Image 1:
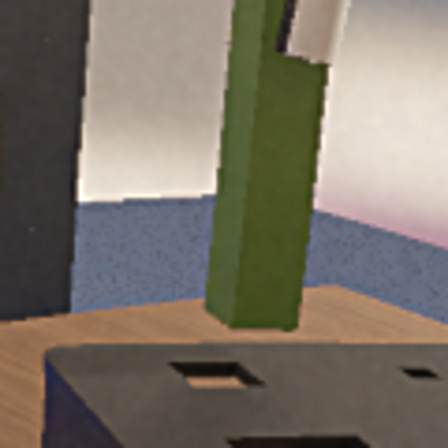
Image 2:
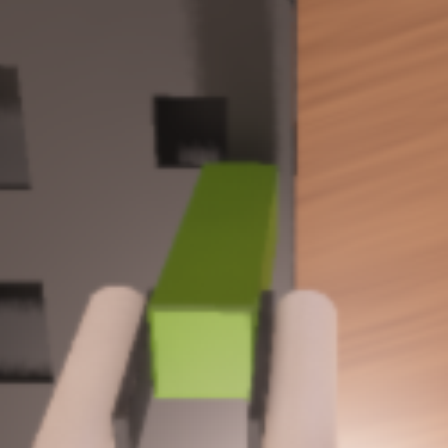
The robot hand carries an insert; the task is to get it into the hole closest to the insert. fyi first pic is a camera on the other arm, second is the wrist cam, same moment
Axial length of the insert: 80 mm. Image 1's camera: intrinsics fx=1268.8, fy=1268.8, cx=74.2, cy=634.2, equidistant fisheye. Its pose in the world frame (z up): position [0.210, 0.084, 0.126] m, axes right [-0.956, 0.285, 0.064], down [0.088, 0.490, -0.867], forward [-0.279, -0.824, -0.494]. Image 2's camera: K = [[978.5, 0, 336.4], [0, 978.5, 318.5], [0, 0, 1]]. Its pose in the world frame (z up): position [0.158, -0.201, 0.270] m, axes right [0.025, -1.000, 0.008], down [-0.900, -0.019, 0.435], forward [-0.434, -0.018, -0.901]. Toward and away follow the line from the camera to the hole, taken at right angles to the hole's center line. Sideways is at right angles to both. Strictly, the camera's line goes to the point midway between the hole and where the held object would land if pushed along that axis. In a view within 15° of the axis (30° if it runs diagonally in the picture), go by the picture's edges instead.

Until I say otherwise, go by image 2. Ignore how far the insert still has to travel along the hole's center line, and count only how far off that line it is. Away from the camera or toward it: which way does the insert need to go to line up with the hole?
toward
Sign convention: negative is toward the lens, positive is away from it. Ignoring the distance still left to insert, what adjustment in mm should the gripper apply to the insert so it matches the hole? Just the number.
-8
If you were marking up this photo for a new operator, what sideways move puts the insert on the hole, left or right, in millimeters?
Left, 16 mm
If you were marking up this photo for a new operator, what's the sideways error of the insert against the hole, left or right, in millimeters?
Right, 16 mm
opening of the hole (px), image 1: x=216, y=373
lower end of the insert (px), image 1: x=249, y=321
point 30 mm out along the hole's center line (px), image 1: x=230, y=246
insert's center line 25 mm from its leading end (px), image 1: x=261, y=220
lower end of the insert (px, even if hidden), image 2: x=241, y=197
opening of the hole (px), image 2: x=190, y=133
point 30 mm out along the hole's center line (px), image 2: x=172, y=170
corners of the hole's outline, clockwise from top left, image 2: x=151, y=95, x=226, y=97, x=228, y=169, x=155, y=168
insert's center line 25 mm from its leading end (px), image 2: x=232, y=235
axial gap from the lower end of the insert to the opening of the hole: 9 mm
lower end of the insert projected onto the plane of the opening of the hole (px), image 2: x=244, y=186
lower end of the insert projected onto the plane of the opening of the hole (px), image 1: x=245, y=356
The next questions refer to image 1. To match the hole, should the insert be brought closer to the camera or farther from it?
Closer
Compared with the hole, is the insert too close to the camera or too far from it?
Too far
